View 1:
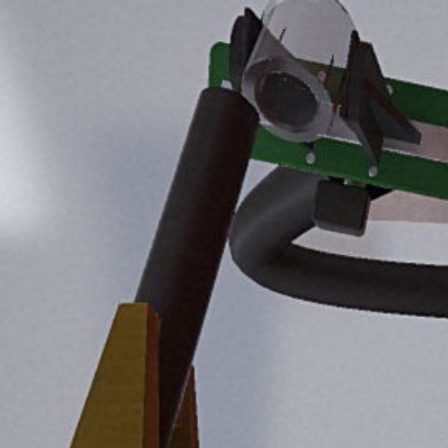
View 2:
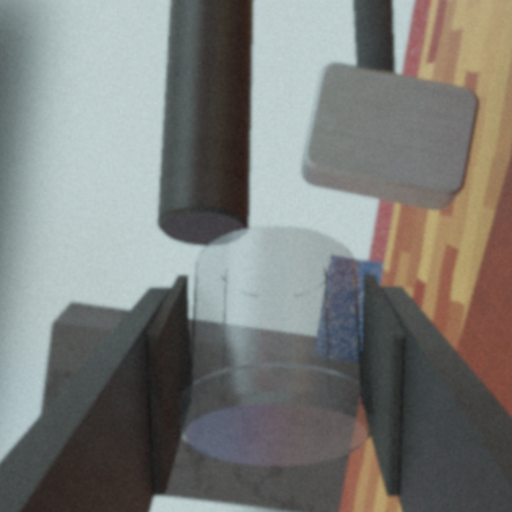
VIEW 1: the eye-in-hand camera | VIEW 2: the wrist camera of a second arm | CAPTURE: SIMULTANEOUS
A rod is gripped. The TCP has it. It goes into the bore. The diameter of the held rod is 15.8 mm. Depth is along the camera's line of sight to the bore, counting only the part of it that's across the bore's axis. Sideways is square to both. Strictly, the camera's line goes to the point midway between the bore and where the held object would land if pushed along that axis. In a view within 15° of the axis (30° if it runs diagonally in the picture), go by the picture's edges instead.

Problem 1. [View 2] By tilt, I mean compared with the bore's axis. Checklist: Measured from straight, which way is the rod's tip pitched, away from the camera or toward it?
The tip is pitched 9° away from the camera.
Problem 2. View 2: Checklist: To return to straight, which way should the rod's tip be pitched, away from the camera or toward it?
The tip should be pitched 9° toward the camera.
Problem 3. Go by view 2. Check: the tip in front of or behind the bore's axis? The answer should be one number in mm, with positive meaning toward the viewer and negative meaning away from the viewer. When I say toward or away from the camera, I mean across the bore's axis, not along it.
-4
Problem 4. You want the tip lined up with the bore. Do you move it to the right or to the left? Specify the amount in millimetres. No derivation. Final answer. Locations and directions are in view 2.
12 mm right
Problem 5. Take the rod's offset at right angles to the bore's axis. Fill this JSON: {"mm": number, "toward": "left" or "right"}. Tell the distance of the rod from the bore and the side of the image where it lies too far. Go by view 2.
{"mm": 12, "toward": "left"}
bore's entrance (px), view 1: (287, 104)
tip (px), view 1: (230, 108)
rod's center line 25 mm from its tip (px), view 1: (205, 192)
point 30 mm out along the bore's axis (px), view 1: (257, 187)
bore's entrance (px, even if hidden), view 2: (275, 268)
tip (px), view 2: (203, 229)
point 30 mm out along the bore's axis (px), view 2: (275, 123)
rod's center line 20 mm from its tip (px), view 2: (207, 127)
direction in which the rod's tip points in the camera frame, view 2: [-0.01, 0.94, -0.33]
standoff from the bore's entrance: 10 mm
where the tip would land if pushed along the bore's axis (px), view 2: (201, 279)
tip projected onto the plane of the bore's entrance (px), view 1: (241, 83)
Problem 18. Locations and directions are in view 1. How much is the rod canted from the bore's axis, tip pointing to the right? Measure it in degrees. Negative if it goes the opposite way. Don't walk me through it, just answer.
-4
